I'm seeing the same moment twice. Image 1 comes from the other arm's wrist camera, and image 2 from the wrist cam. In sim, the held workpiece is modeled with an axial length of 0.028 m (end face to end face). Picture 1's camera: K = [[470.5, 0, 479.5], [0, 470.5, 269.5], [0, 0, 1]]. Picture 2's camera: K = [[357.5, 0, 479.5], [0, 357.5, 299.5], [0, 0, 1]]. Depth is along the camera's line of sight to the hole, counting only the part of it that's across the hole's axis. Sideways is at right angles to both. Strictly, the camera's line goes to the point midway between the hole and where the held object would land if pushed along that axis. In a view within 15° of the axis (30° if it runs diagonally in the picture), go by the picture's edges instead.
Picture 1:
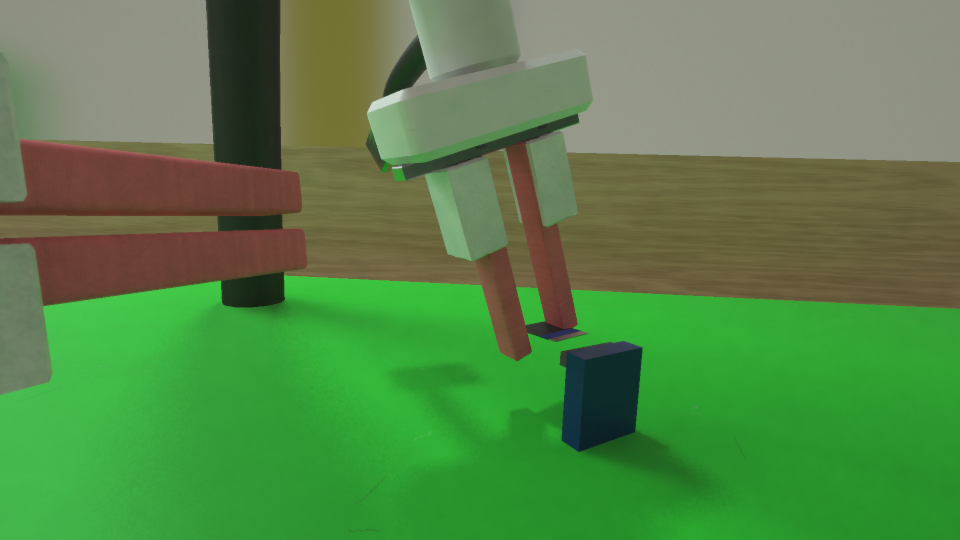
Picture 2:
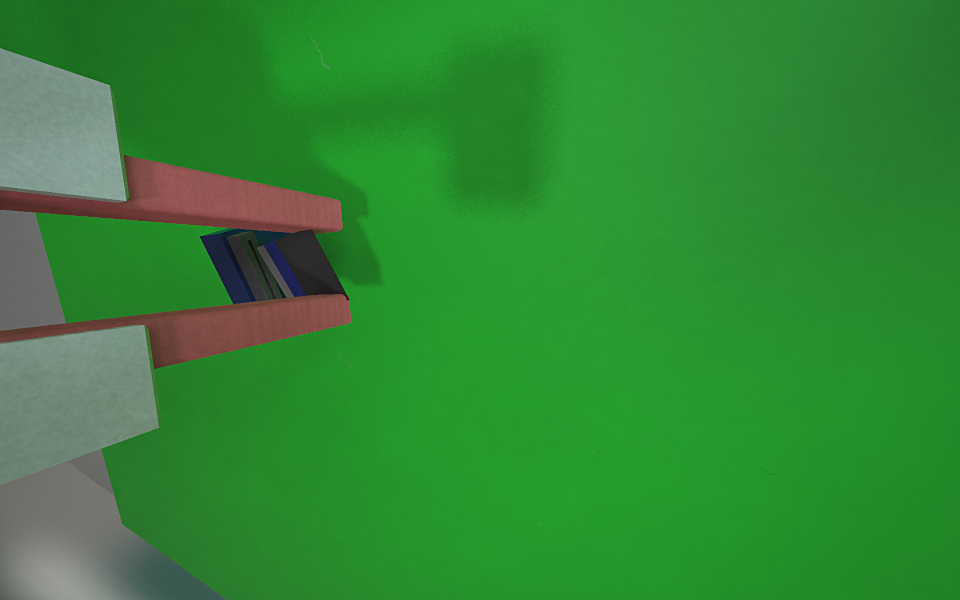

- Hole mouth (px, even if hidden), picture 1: [585, 352]
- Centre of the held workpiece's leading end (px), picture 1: [572, 337]
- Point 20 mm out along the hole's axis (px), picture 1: [557, 341]
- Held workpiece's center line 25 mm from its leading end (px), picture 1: [534, 325]
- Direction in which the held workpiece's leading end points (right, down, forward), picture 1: [0.67, 0.14, -0.73]
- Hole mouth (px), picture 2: [264, 274]
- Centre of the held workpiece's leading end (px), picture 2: [277, 281]
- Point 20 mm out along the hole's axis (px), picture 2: [303, 271]
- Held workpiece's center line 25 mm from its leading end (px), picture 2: [324, 266]
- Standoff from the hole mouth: 1.09 cm
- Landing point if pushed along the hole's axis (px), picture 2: [256, 282]
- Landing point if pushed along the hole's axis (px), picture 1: [588, 343]
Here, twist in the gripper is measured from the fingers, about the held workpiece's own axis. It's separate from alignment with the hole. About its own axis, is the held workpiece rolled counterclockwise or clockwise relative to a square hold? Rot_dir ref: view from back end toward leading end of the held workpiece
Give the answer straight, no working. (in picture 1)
Counterclockwise
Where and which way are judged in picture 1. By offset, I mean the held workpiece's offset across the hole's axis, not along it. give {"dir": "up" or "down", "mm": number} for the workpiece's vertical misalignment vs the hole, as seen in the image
{"dir": "up", "mm": 4.6}
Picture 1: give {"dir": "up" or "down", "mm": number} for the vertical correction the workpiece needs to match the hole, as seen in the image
{"dir": "down", "mm": 4.6}
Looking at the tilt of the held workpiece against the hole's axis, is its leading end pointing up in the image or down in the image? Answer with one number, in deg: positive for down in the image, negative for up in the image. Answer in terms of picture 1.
-3.5
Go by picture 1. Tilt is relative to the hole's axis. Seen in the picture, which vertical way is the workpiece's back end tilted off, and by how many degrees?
Down, 3.5°
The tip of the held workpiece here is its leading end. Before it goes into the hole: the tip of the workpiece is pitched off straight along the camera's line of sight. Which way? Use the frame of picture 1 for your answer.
Away from the lens
